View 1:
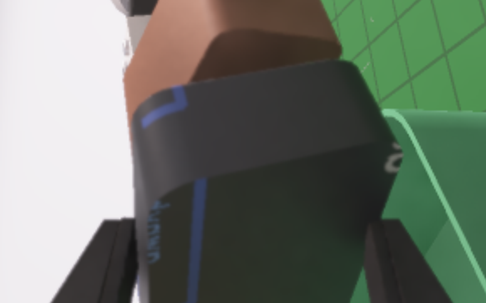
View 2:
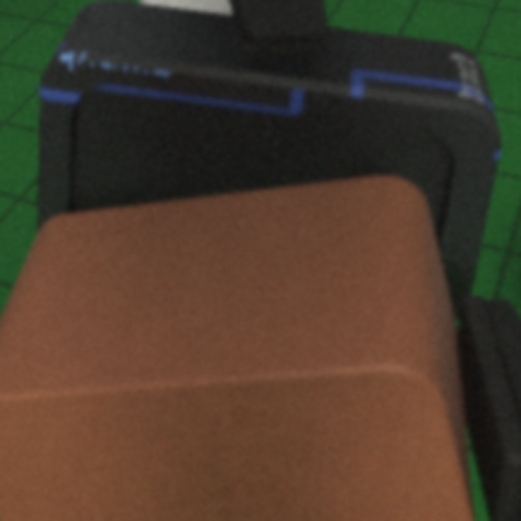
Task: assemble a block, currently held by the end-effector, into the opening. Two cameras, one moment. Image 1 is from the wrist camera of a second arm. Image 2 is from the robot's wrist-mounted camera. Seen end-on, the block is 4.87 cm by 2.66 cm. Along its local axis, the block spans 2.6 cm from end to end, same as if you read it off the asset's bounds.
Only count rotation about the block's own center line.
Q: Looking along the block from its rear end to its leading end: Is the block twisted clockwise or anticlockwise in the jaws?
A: anticlockwise

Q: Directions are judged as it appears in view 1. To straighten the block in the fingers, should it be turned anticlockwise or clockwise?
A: anticlockwise

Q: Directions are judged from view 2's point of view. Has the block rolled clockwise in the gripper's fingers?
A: no

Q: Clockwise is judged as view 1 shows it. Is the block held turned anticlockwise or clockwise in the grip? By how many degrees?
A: clockwise, 16°
